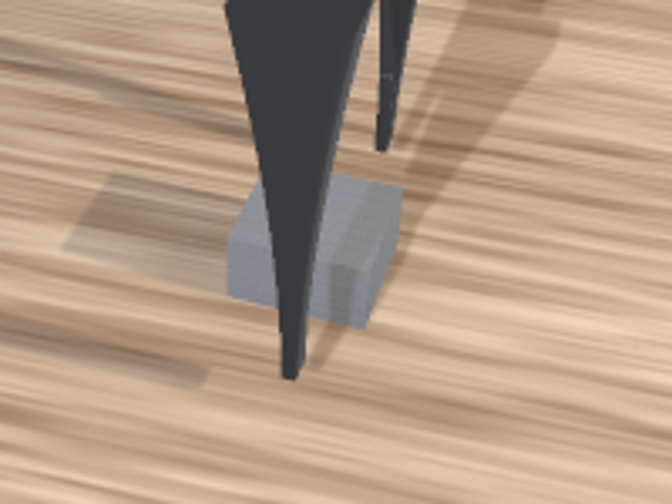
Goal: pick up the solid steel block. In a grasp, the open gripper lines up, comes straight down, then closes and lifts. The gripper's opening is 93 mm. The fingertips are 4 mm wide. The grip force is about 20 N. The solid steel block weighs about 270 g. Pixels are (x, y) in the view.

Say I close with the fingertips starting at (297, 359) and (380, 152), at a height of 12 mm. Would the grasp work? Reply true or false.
true
